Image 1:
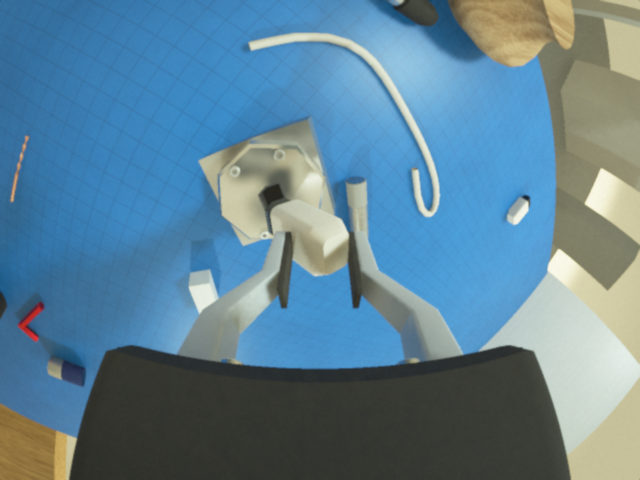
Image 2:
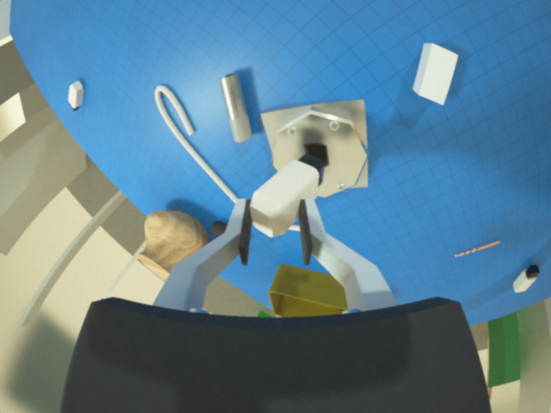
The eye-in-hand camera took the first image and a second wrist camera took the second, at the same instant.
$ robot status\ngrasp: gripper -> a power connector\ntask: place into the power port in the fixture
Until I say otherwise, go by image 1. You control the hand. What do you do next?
Swing the power connector's tail end 28 degrees left and 9 degrees to the far side, pivoting on its tip. Twist it 14 degrees counterclockwise, as seen from its tail end. Shift the power connector 0.0008 m left and 0.0008 m to the near side. Then slide it straight in.
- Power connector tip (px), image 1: (276, 217)
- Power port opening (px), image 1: (273, 200)
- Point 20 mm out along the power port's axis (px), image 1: (275, 218)
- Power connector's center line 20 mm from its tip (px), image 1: (297, 229)
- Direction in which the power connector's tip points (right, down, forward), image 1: [-0.62, -0.37, 0.69]
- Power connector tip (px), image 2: (314, 169)
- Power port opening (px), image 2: (317, 156)
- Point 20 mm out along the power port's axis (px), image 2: (316, 172)
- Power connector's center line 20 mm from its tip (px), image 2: (295, 188)
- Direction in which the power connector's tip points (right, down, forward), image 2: [0.62, -0.61, 0.49]
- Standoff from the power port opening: 0.0180 m
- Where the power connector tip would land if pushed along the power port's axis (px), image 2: (315, 155)
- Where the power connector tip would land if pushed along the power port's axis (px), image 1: (275, 201)

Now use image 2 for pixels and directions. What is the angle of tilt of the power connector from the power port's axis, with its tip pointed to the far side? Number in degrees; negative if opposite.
-6

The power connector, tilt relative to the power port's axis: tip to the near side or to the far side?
Near side

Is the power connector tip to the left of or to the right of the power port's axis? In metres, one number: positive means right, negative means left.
-0.0008
